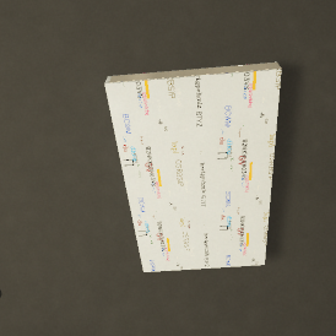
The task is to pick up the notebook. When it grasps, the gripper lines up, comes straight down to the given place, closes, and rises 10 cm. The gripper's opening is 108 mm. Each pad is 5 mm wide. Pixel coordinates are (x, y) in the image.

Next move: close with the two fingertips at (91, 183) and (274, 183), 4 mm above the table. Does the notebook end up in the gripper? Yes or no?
Yes
